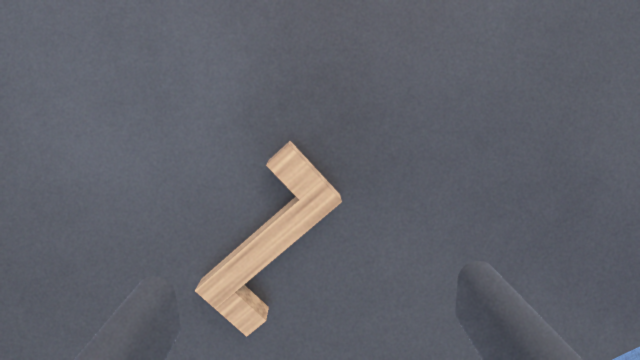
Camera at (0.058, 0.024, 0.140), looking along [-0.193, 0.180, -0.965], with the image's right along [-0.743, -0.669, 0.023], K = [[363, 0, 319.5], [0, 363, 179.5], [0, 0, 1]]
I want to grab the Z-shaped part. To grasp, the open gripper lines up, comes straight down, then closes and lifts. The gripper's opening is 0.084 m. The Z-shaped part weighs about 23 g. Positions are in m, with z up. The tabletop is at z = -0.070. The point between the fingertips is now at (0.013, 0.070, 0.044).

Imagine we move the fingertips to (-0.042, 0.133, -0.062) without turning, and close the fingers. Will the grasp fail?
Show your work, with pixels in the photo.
Open fingertips: (248, 322) and (378, 316)
Their height above the table: 0.008 m
Way in: a finger hits the Z-shaped part at (244, 321).
Answer: Yes.

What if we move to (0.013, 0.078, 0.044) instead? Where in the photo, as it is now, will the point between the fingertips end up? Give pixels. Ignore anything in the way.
(300, 318)

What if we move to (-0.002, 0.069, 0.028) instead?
(352, 297)

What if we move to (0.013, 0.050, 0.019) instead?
(354, 222)

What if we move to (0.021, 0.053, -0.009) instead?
(330, 192)

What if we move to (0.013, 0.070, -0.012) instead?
(315, 229)

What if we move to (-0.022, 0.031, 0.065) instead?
(533, 327)

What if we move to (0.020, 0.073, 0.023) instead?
(299, 260)

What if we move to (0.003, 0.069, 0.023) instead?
(339, 282)
